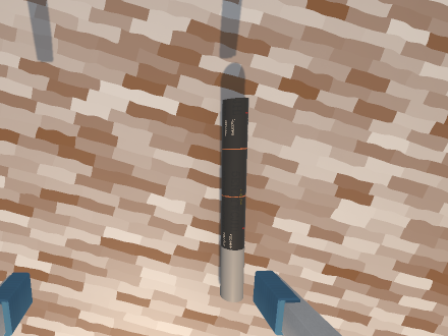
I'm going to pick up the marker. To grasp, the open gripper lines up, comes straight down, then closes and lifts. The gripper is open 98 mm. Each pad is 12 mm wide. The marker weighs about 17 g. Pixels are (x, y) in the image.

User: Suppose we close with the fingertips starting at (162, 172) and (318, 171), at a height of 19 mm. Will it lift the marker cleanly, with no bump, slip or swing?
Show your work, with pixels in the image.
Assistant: Way in: clear.
Between the pads: nothing. They close 3 mm short of it.
Answer: No
